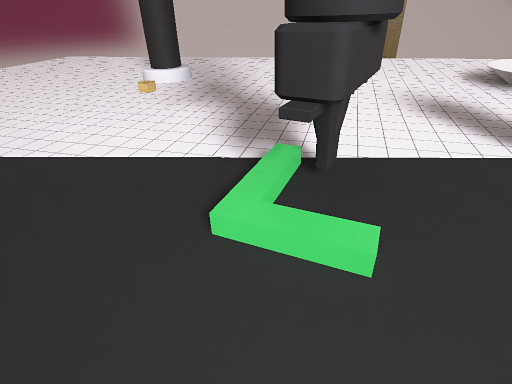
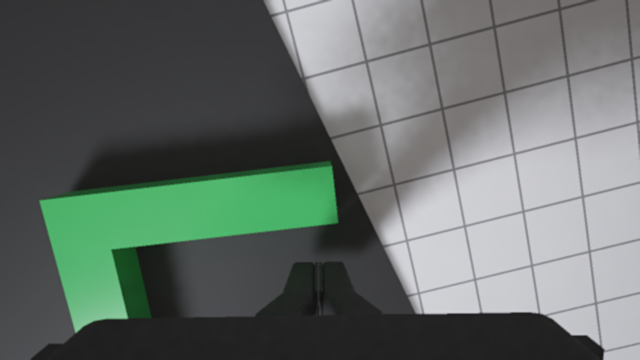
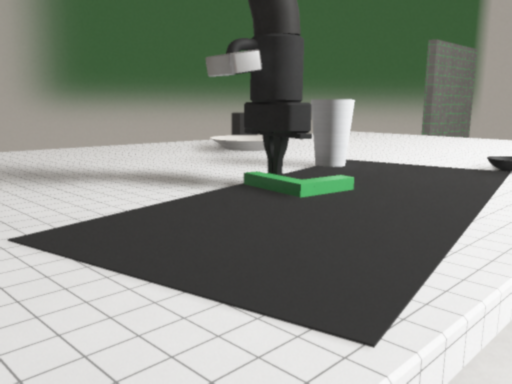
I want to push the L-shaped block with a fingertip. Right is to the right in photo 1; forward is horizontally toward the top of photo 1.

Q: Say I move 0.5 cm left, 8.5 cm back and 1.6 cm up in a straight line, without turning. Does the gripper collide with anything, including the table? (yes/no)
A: no
